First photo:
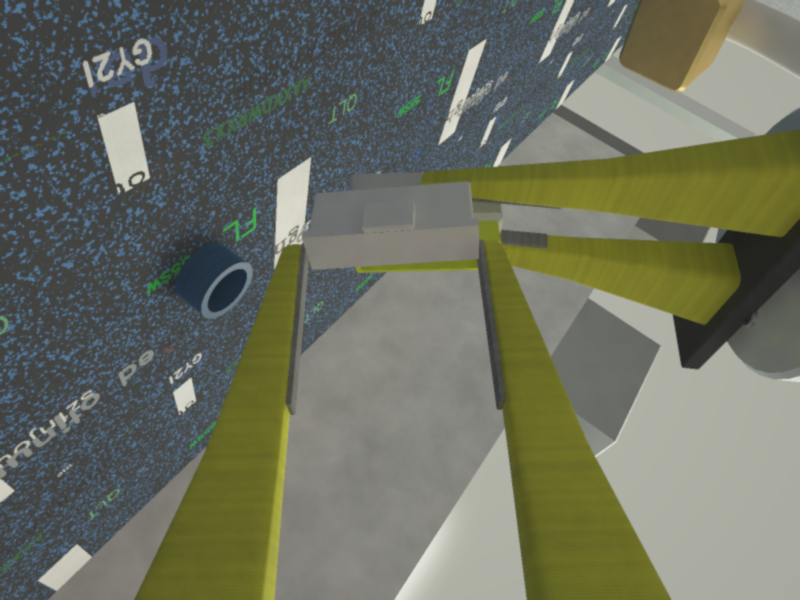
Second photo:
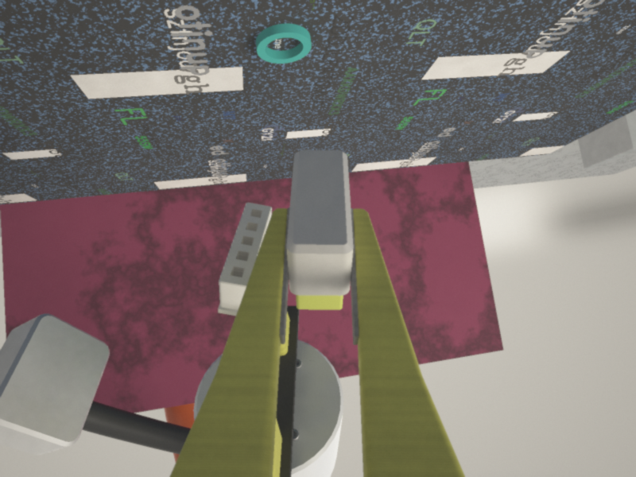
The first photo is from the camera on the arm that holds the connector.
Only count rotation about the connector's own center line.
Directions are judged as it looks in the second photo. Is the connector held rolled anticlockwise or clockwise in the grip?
Clockwise

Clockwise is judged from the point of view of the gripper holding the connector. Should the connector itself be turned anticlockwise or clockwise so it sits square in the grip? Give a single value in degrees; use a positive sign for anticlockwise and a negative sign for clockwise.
-6

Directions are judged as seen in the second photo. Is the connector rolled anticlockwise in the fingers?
No

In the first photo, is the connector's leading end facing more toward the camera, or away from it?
Away

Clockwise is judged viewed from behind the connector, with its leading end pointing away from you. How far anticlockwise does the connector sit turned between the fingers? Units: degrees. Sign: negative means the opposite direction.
6
